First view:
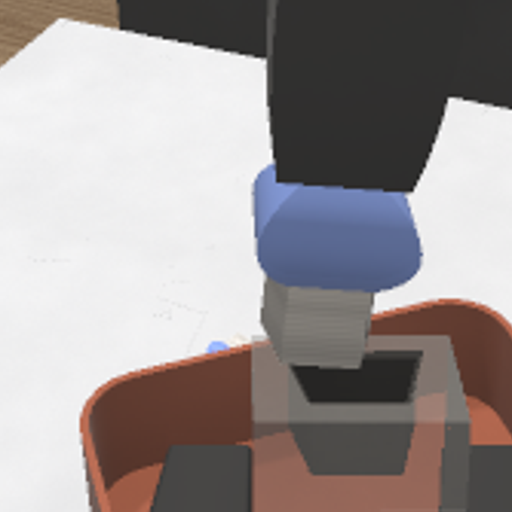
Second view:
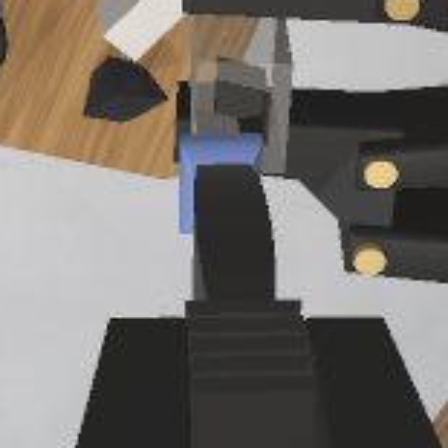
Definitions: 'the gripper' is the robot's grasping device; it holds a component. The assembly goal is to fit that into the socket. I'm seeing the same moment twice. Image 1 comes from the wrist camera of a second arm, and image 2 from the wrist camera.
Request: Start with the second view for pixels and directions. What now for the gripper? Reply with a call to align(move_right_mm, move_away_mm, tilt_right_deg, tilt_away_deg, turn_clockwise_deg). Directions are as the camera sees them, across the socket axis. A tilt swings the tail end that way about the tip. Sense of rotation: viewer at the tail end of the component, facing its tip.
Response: align(3.6, -2.6, -2, 6, 2)

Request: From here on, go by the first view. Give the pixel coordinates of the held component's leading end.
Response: (316, 348)

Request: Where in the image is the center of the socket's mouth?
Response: (356, 376)

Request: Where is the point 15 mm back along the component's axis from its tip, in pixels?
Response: (339, 183)

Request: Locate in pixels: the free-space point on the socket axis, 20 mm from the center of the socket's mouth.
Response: (361, 145)

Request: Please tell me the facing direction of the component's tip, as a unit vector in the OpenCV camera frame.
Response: [-0.10, 0.94, 0.31]

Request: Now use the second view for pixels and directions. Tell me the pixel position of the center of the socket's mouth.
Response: (241, 118)

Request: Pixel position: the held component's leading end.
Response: (215, 139)

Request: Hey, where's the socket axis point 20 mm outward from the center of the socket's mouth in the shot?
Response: (250, 212)

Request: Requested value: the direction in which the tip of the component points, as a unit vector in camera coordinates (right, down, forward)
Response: [-0.04, -0.29, 0.96]

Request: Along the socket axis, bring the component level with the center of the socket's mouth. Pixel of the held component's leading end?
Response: (215, 137)

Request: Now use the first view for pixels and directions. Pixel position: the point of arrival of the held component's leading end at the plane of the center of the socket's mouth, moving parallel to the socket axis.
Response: (316, 353)

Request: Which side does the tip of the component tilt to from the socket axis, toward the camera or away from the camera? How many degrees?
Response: 1° away

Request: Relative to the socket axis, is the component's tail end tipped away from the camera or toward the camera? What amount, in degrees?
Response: 1° toward
